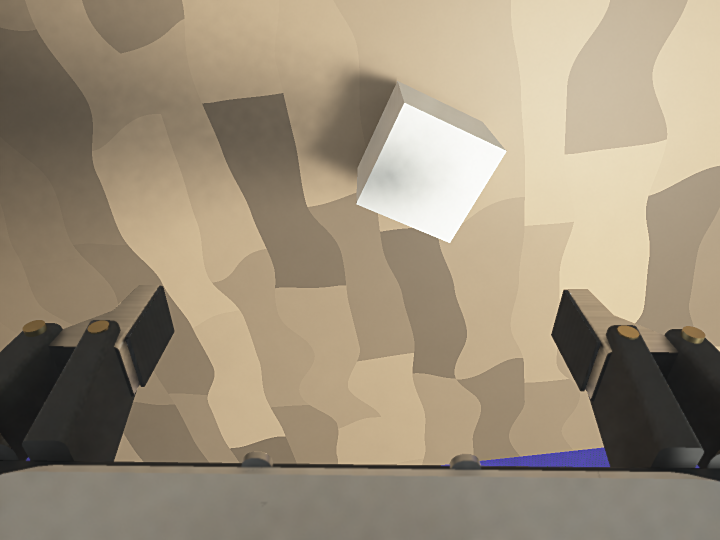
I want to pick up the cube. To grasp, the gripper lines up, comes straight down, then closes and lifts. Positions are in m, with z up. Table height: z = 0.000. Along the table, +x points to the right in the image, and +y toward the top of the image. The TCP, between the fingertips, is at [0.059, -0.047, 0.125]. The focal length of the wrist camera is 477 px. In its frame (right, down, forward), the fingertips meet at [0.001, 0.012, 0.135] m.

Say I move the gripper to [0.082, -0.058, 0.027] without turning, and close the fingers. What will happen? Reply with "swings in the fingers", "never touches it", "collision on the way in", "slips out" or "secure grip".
slips out

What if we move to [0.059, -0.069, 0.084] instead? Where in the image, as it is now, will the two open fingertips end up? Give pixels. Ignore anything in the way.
[218, 294] and [507, 296]

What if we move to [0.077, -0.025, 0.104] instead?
[237, 208] and [607, 211]
